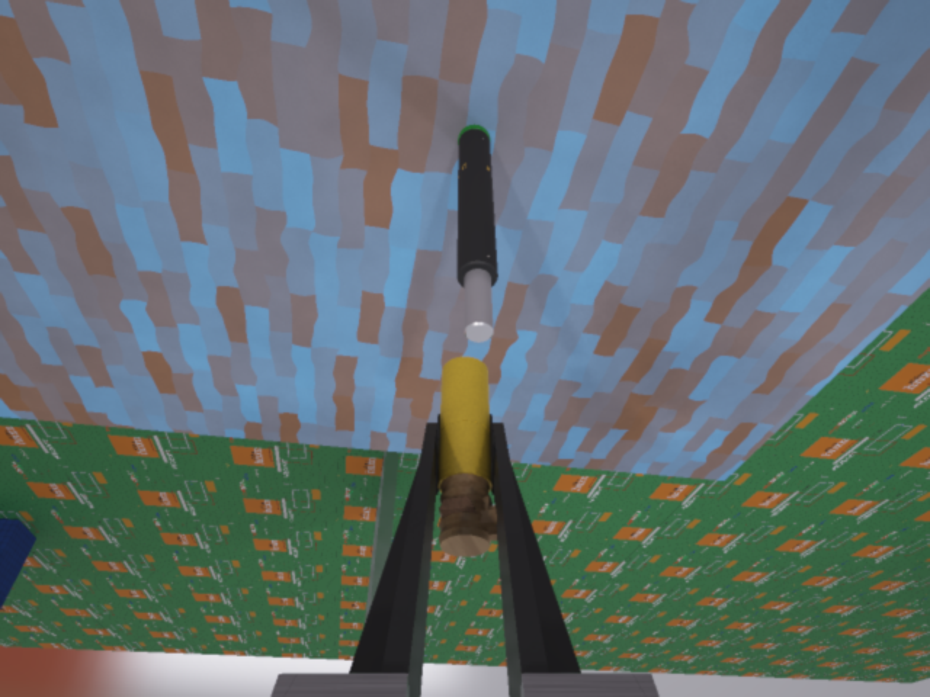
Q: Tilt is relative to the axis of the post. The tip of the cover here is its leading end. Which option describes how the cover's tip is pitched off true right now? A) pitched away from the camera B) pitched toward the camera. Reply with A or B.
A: A

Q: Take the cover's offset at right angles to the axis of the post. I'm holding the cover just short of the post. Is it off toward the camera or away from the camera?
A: It's off toward the camera.

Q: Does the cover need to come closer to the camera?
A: No.

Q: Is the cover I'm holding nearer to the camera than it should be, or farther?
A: It's nearer than it should be.

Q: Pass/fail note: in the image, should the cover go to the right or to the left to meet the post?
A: To the right

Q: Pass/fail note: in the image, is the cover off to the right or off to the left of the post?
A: Off to the left

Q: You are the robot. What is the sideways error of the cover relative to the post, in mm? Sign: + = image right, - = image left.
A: -4.6 mm
